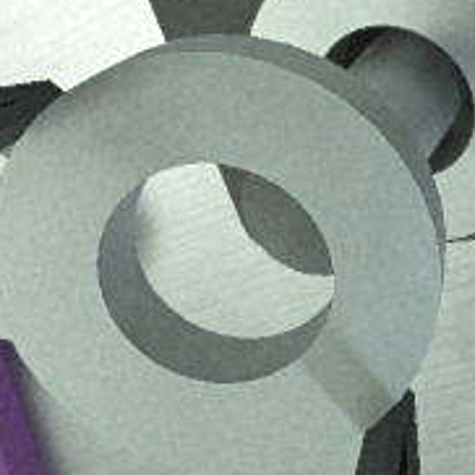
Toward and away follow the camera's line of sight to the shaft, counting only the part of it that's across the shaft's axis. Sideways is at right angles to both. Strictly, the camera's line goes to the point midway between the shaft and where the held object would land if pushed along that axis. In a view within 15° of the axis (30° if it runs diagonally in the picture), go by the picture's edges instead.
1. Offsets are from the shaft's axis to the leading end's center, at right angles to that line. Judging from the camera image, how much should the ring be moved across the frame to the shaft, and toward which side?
4.8 mm toward the right
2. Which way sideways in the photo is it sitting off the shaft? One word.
left
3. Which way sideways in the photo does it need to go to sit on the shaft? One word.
right
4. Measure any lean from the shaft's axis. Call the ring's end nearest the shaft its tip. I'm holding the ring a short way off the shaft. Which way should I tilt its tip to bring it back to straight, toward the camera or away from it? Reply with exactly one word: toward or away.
toward
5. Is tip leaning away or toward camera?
away
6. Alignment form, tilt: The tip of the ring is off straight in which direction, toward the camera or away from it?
The tip is off straight by 20° away from the camera.
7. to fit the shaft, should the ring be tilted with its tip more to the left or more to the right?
right
